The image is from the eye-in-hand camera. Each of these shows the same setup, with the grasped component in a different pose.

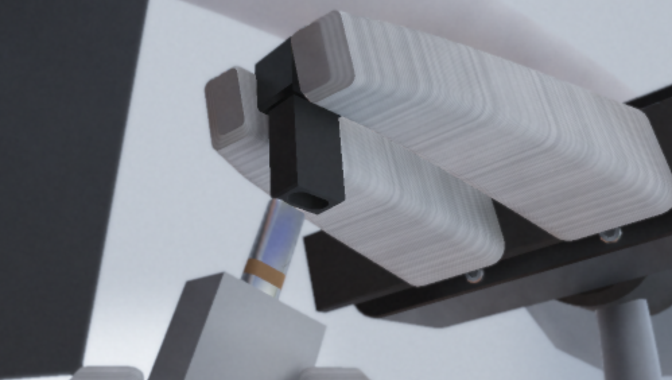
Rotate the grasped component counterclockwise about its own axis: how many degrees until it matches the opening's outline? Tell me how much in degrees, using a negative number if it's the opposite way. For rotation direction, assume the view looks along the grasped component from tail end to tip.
-6.6
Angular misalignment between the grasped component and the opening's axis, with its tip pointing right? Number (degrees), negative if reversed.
19.5
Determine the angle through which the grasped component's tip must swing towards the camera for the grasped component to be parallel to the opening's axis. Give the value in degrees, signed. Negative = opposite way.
-1.7

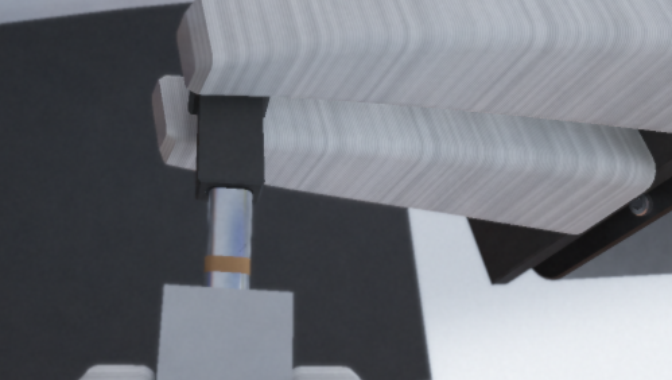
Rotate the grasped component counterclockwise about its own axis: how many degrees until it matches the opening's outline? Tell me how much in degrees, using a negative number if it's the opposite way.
-1.8
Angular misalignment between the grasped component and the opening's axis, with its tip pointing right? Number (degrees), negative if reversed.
2.6
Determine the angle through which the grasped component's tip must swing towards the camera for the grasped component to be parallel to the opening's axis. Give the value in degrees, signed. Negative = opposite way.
-10.8
